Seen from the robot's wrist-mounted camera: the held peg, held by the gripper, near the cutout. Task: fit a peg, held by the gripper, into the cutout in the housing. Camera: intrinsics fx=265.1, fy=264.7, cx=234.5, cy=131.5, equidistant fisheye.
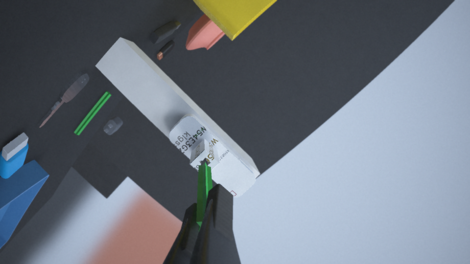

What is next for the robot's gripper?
It's lined up and straight, so guide it straight in.
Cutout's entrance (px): x=204, y=163
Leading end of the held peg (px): x=204, y=168
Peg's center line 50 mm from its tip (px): x=205, y=206
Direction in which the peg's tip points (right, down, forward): [-0.11, -0.23, 0.97]
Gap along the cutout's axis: 8 mm
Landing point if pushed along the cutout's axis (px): x=204, y=163
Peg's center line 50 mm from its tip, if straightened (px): x=205, y=206
